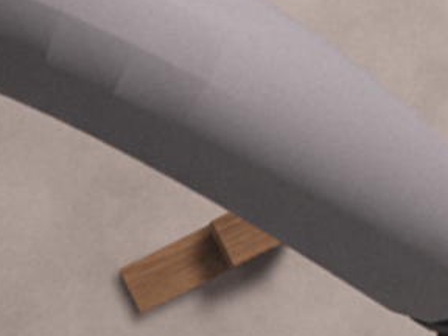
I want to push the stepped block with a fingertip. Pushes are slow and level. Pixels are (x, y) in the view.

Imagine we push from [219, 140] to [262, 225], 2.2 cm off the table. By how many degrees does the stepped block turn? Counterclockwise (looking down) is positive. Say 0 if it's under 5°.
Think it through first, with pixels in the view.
In the view, it goes mostly down.
The center of mass is at [232, 239].
The push's line passes right of the center of mass.
Pushing down, right of the center of mass, turns it clockwise.
Answer: -23
